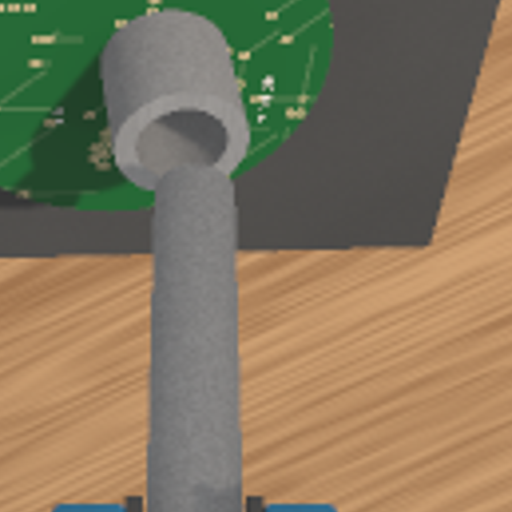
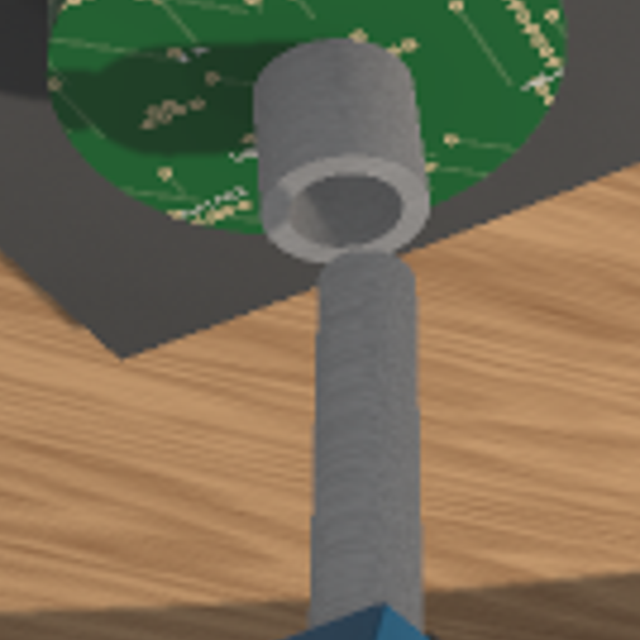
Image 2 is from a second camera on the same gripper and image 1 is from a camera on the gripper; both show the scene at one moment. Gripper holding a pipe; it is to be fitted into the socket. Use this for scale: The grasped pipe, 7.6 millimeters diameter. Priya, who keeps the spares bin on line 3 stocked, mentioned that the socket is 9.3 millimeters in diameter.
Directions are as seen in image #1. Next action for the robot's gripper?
Tilt the pipe's tail end 9° to the right, pivoting on its tip. Shift the pipe 0.12 cm away from the viewer. Then slide it straight in.
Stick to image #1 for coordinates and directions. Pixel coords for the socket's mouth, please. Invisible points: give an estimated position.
(182, 144)
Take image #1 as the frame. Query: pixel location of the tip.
(194, 192)
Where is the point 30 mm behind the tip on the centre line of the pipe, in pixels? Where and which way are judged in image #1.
(194, 463)
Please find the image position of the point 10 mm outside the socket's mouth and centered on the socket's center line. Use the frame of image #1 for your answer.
(197, 217)
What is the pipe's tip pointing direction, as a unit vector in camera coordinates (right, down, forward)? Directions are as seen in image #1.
[0.00, -0.60, 0.80]
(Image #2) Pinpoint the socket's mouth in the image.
(345, 211)
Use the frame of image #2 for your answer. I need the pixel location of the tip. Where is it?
(367, 284)
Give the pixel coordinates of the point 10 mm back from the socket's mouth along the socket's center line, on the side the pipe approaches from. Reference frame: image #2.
(356, 311)
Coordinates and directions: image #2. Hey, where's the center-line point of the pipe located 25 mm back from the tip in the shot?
(366, 542)
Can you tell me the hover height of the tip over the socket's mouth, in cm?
0.80 cm
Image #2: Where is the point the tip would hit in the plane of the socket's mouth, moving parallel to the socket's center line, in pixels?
(358, 205)
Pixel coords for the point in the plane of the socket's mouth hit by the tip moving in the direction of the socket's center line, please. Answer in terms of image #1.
(182, 135)
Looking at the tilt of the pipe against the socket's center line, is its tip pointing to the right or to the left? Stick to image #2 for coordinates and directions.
right
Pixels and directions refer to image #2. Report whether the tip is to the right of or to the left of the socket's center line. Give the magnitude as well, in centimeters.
right, 0.10 cm
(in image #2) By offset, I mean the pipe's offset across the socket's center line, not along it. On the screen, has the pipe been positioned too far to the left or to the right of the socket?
It has been positioned too far to the right.
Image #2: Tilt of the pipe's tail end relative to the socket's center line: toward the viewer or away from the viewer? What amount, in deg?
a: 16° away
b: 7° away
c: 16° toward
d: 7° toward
d
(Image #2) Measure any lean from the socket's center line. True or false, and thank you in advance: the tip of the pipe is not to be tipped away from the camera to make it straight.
True
